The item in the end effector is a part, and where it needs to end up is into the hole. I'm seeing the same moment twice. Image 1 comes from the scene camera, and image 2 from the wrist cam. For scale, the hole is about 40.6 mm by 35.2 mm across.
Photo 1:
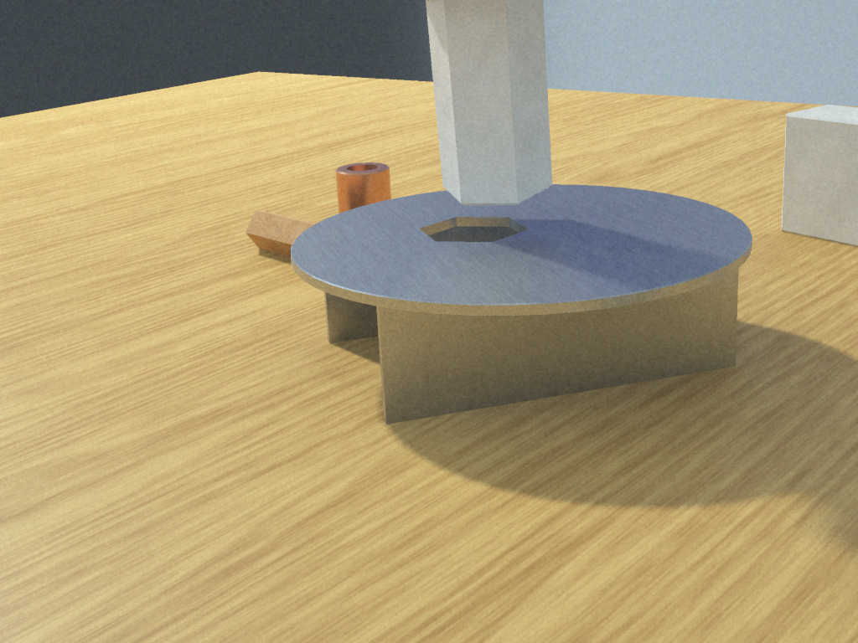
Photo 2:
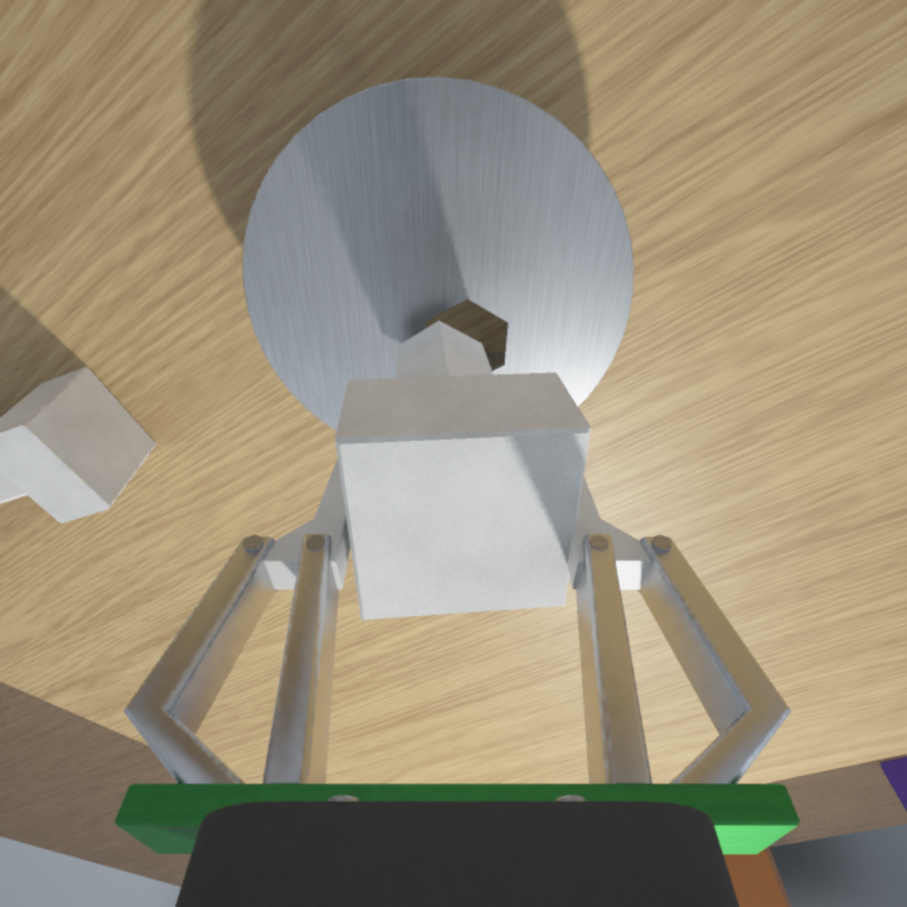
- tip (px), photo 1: (497, 188)
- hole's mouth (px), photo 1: (473, 228)
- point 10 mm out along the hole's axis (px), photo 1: (472, 201)
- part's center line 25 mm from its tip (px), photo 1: (492, 122)
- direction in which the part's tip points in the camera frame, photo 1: [0.09, 0.89, 0.45]
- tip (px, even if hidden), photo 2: (440, 367)
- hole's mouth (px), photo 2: (466, 343)
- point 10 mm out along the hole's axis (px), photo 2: (466, 354)
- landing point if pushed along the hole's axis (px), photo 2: (440, 352)
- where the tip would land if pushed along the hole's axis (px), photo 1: (498, 222)

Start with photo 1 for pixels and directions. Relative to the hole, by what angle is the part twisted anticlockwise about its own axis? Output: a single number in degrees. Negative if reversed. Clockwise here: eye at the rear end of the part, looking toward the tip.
0.9

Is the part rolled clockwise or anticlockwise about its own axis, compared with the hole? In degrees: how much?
0.9° anticlockwise

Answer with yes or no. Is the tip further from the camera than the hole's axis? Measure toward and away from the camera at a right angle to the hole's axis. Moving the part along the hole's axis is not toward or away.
yes

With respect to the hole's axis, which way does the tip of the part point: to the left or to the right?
right

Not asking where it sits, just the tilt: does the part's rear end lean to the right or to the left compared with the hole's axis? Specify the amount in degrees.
2.1° left

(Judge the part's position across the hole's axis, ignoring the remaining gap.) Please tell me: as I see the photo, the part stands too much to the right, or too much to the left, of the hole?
Too much to the right

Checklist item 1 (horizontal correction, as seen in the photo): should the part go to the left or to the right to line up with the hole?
Left

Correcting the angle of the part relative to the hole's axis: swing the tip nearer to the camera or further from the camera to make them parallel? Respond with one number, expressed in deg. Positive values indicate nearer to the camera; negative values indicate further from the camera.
8.2

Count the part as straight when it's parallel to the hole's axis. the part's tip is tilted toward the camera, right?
no
